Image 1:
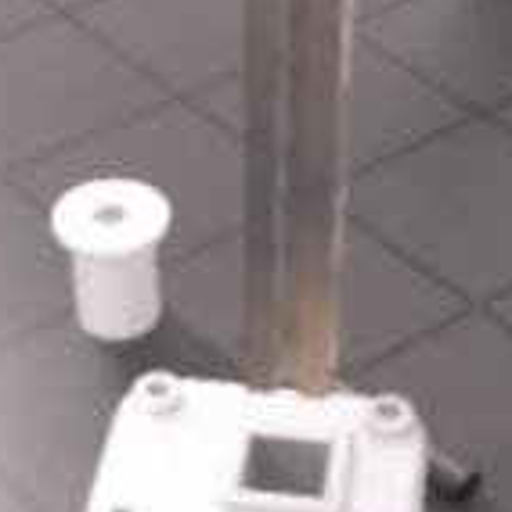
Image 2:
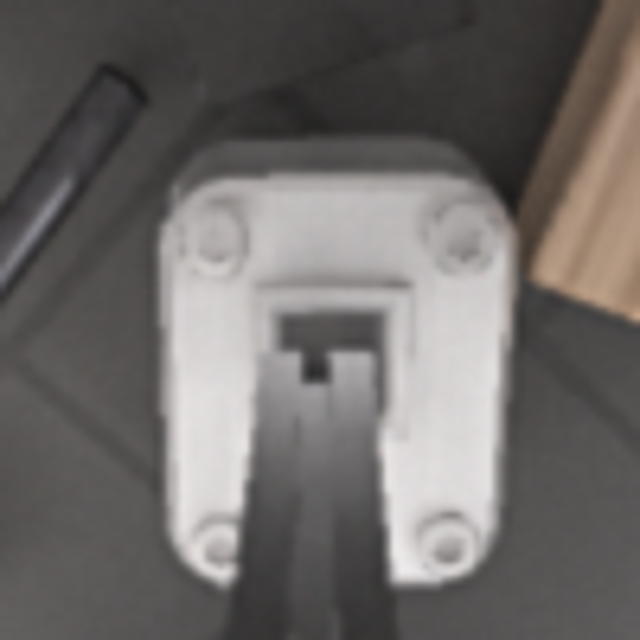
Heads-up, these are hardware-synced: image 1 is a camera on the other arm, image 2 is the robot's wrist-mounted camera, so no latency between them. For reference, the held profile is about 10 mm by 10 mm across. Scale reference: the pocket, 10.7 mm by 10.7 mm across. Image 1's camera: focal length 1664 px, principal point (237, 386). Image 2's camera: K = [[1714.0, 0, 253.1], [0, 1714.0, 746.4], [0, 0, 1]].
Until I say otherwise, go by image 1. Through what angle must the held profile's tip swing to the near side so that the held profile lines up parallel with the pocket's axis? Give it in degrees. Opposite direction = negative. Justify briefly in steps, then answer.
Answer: If it were straight, the held profile would be seen about 48° from end-on
It's seen about 50° from end-on
Its tail end leans 50 - 48 = 2° to the far side, so its tip points to the near side
Answer: -2
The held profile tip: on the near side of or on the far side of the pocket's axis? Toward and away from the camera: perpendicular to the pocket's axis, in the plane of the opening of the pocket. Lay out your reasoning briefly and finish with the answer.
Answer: Image 1: tip at (291, 371), pocket at (286, 460)
Image 2: tip at (316, 408), pocket at (332, 368)
Let g be the gap along the axis, d the offset away from image 1's camera, and s the offset to the right in image 1
s ≈ 0.6 mm
In image 1 it looks 11.1 mm out along the axis: 0.71 g + 0.71 d = 11.1
In image 2 it looks -2.0 mm across the axis (right is positive): -1.0 d + 0.02 s = -2.0
Solving: g = 13.6 mm, d = 2.0 mm
Answer: Far side
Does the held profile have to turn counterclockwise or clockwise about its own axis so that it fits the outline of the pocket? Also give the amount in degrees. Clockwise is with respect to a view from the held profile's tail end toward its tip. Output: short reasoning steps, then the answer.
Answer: Across its tip, its midline runs from (251, 367) to (332, 375)
Matched to the pocket, that would run from (251, 367) to (332, 375)
So it's rolled about 0°
Answer: 0°
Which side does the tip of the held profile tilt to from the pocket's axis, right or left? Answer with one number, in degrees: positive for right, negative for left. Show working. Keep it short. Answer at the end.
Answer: Tip at (291, 371)
30 mm back along its center line: (296, 166)
If it were straight, that would be at (293, 172)
The difference has a component of 3.0 px right
At about 8.99 px/mm, that's 3.0 / 8.99 = 0.3 mm
Its tail end leans asin(0.3 / 30) = 1° that way, so its tip points left
Answer: -1
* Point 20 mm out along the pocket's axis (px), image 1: (287, 343)
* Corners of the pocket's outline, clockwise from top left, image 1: (251, 428), (333, 436), (323, 494), (239, 486)
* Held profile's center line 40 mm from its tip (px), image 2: (313, 576)
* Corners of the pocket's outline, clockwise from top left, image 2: (277, 314), (388, 313), (386, 421), (278, 422)
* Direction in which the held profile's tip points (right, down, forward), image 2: [0.04, -0.47, 0.88]
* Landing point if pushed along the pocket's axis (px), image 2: (311, 366)
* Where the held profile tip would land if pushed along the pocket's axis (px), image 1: (291, 449)
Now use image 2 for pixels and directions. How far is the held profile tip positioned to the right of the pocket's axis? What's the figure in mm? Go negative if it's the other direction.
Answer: -2.0
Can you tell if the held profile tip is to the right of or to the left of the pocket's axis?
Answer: Left
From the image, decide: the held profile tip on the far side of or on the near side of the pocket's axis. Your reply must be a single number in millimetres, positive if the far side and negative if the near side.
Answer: -0.6
